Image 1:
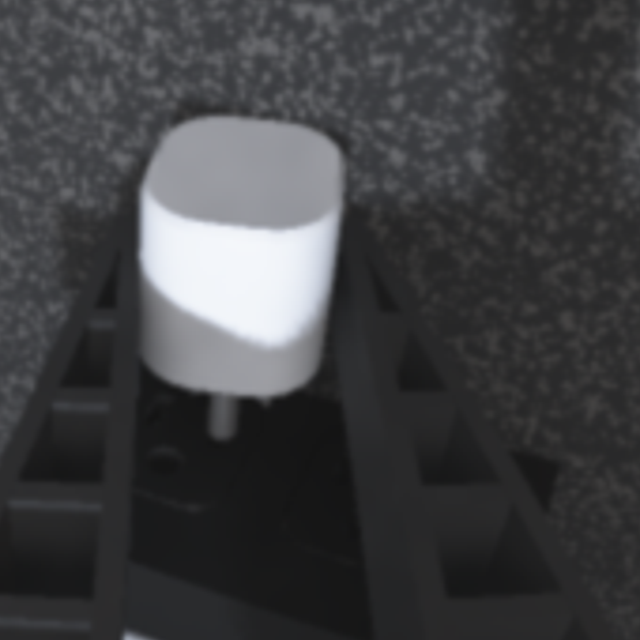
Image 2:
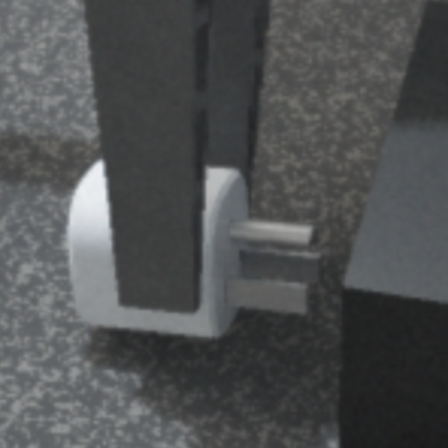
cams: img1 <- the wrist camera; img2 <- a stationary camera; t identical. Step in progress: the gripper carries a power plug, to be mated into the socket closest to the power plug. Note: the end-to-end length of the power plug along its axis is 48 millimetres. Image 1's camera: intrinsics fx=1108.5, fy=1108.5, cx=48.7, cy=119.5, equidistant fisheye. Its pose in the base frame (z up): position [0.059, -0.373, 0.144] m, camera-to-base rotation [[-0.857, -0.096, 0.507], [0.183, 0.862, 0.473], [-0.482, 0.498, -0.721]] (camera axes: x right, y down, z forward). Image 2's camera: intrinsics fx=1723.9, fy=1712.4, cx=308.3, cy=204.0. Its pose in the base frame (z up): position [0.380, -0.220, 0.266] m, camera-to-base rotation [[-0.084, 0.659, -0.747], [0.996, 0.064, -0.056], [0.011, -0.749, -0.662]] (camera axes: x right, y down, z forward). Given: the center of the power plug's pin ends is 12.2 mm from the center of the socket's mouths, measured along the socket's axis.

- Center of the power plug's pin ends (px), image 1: [227, 407]
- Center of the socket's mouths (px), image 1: [177, 438]
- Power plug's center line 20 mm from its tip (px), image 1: [235, 318]
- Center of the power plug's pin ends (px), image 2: [314, 262]
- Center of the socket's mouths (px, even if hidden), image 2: [364, 302]
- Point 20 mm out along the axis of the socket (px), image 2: [267, 286]
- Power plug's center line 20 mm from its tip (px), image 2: [221, 253]
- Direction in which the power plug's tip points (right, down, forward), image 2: [0.97, 0.09, -0.20]
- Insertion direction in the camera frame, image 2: [0.98, 0.15, -0.15]
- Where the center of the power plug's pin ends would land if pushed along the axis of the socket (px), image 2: [372, 271]
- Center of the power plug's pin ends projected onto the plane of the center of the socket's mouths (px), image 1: [224, 453]
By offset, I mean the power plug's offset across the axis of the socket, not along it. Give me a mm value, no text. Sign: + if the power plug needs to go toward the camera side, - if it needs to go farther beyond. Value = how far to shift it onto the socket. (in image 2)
7
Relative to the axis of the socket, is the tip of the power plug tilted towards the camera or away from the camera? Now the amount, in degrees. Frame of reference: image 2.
3° towards
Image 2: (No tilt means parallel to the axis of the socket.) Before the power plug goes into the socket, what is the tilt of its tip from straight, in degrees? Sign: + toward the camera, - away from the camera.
+3°
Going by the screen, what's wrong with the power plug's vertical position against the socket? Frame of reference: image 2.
It's high
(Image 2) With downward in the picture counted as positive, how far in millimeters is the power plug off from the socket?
-6 mm
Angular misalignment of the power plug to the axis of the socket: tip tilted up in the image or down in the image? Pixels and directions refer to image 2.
Up
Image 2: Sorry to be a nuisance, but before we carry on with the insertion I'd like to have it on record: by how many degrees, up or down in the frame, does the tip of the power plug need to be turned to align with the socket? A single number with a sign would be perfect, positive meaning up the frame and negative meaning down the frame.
-3°
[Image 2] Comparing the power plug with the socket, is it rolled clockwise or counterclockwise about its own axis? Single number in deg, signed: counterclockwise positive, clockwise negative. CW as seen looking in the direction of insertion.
13
